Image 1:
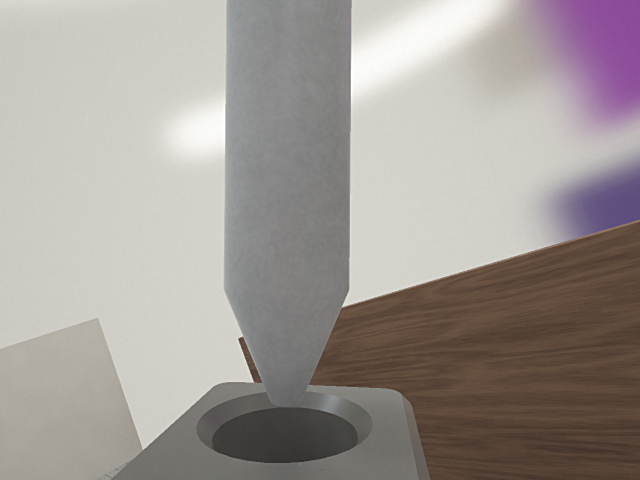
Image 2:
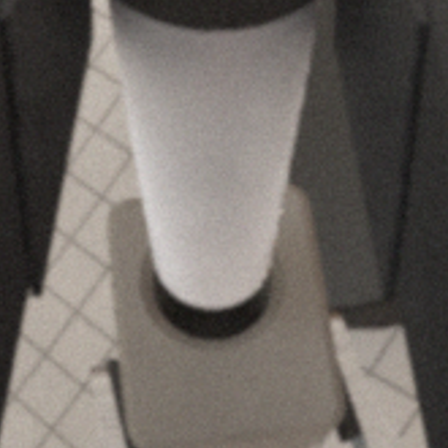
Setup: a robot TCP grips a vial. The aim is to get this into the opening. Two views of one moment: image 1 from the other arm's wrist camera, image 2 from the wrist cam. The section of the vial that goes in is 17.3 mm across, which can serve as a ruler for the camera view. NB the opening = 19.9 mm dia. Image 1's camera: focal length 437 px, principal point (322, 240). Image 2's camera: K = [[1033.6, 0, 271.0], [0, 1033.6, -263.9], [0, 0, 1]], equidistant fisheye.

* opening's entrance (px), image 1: (286, 419)
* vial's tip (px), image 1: (286, 400)
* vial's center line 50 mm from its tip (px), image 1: (289, 40)
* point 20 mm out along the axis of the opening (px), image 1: (287, 275)
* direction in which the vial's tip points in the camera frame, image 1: [-0.01, 1.00, -0.01]
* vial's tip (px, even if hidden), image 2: (212, 277)
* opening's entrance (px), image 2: (212, 281)
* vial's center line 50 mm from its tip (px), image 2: (212, 178)
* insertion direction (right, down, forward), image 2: [-0.05, 0.69, 0.72]
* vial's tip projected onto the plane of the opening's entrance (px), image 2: (212, 281)
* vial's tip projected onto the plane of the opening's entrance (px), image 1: (286, 419)
